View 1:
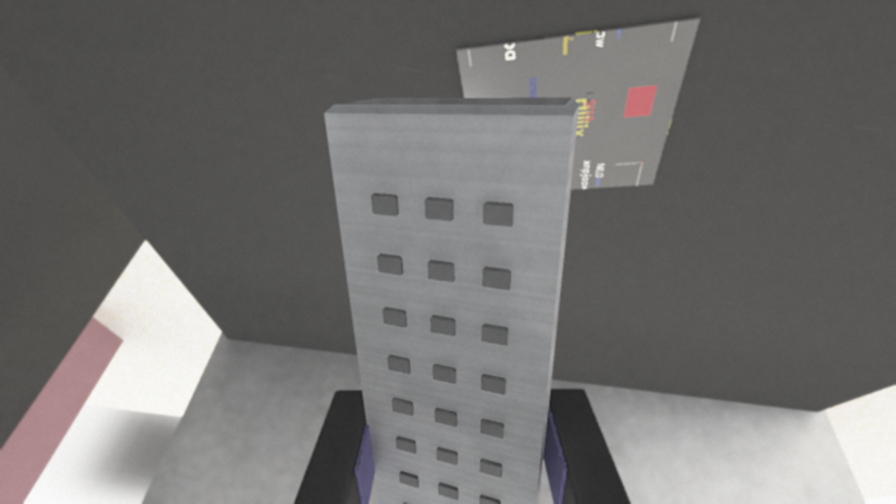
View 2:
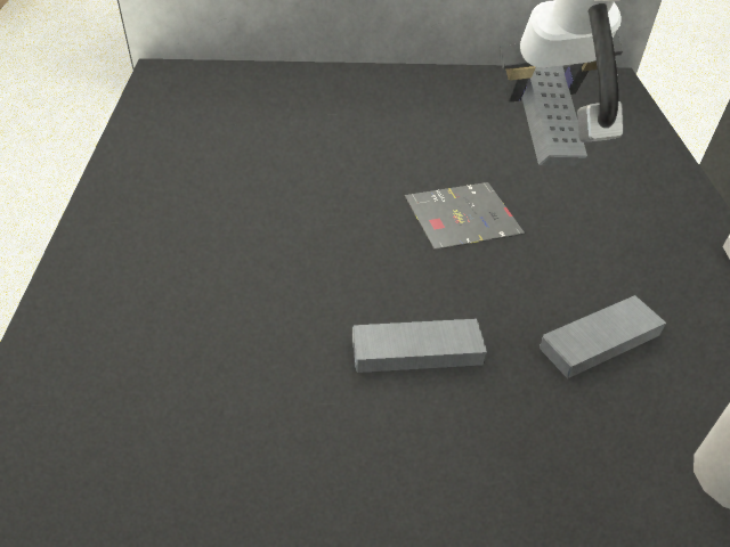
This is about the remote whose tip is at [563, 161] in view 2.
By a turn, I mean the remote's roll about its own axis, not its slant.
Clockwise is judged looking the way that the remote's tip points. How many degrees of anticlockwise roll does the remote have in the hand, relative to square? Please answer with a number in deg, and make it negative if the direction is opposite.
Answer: 18
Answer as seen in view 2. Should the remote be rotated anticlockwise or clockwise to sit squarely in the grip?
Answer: Anticlockwise
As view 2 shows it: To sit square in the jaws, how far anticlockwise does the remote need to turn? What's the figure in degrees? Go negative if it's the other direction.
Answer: 18
